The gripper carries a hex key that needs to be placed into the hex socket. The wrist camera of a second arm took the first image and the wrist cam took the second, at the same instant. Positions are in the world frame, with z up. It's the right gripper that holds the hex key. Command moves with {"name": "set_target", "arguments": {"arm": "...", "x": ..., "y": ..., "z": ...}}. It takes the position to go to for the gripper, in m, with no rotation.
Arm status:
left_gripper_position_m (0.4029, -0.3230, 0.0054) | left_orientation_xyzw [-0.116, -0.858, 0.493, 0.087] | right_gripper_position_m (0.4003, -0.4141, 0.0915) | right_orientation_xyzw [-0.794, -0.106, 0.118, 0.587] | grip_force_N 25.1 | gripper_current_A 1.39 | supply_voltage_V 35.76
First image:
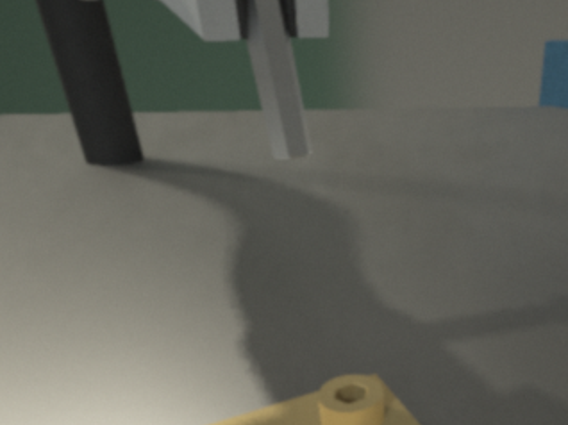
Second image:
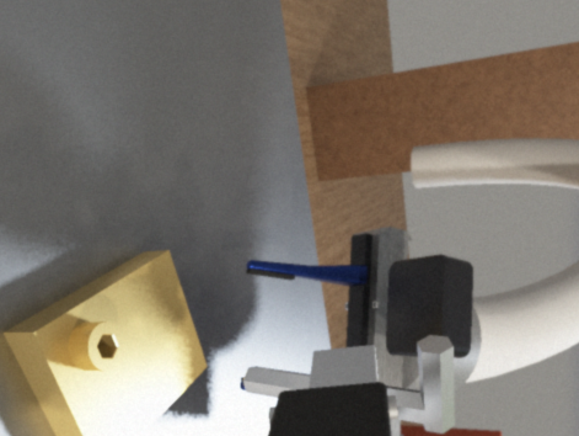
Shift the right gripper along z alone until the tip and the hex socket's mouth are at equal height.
{"name": "set_target", "arguments": {"arm": "right", "x": 0.4003, "y": -0.4141, "z": 0.0316}}
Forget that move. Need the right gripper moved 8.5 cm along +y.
{"name": "set_target", "arguments": {"arm": "right", "x": 0.4003, "y": -0.3291, "z": 0.0915}}
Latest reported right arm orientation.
[-0.794, -0.106, 0.118, 0.587]
